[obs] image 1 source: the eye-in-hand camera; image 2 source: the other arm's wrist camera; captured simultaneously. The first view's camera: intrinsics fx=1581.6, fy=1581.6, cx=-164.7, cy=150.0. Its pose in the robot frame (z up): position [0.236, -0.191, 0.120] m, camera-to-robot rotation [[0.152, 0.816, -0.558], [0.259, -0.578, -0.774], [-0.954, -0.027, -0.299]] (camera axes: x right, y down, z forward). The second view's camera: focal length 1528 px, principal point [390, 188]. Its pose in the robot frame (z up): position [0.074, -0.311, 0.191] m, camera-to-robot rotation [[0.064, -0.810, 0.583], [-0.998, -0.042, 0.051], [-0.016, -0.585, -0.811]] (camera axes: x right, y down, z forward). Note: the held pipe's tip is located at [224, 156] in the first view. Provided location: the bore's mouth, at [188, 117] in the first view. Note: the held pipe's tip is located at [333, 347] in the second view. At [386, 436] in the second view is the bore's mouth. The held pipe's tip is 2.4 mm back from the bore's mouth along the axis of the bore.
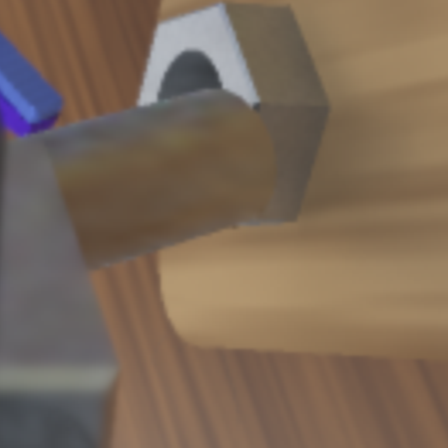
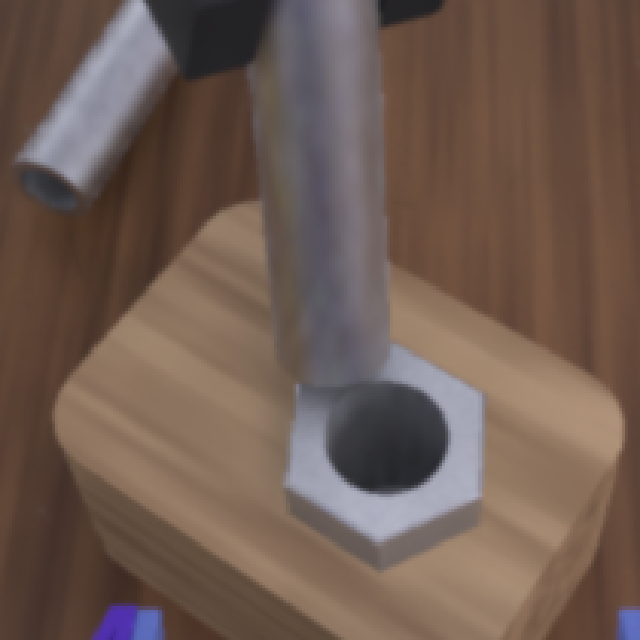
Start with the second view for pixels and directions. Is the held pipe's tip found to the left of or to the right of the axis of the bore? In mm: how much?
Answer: 5 mm left
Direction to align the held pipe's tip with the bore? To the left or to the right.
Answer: right
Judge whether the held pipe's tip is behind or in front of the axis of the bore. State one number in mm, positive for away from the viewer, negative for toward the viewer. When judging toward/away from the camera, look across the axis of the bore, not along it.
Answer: 10
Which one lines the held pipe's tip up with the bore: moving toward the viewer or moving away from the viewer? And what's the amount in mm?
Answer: 10 mm toward
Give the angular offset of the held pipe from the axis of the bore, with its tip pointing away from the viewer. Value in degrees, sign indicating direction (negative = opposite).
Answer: -18
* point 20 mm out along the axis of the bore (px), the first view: [5, 110]
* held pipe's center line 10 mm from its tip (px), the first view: [143, 179]
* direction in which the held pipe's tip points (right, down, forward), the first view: [0.85, -0.21, 0.48]
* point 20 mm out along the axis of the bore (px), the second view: [382, 345]
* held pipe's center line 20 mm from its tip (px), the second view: [323, 205]
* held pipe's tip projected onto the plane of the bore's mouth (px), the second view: [334, 358]
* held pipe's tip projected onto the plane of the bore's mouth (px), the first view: [246, 156]
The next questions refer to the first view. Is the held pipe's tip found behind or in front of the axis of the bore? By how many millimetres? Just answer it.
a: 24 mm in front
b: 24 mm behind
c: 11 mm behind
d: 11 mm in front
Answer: d
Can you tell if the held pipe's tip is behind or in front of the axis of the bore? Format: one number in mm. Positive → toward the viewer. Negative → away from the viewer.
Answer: 11
